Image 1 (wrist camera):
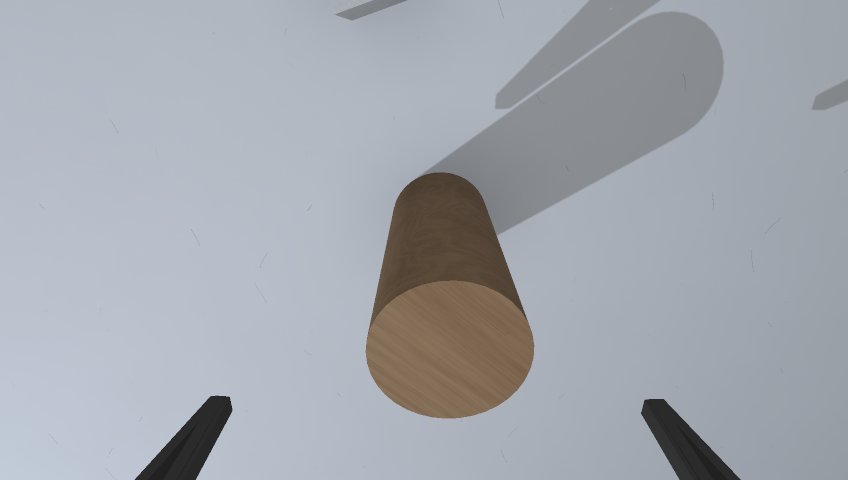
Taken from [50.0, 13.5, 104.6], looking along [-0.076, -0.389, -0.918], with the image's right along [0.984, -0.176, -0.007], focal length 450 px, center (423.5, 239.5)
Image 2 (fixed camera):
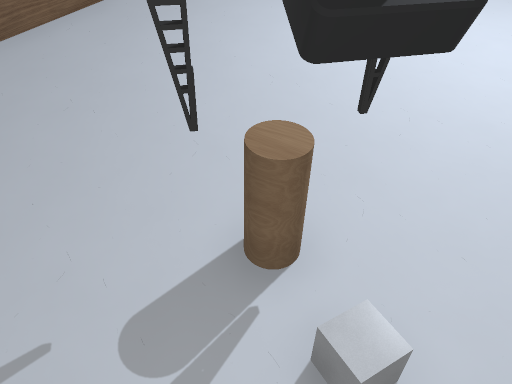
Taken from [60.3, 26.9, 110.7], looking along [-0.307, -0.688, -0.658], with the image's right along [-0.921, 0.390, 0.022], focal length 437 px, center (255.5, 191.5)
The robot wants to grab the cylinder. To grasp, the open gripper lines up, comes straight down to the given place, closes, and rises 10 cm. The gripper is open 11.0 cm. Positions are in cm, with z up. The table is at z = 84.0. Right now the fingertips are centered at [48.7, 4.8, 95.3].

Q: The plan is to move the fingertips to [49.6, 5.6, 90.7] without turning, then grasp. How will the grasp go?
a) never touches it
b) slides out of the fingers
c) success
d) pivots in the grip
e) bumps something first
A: c
